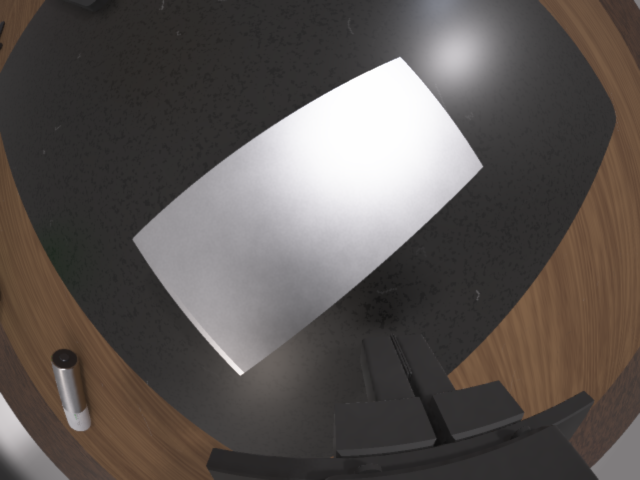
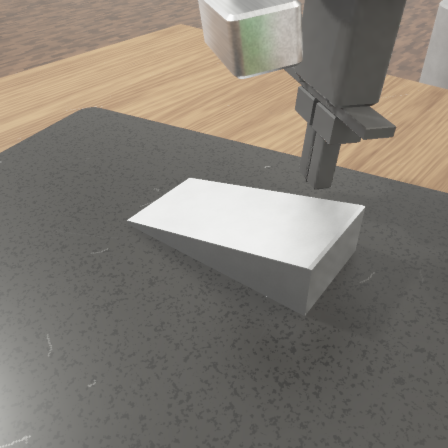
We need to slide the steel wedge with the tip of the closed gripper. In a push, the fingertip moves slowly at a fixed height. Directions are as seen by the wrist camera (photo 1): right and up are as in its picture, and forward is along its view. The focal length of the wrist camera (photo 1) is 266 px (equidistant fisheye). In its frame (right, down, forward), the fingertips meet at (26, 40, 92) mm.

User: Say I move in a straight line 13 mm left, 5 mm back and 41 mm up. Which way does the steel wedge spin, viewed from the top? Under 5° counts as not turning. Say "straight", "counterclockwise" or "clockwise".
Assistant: counterclockwise

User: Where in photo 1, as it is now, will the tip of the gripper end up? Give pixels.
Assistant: (361, 236)

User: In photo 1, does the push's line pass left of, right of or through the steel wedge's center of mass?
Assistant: Right of it

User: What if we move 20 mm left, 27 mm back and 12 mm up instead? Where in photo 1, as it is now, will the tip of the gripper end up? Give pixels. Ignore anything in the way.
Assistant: (344, 349)
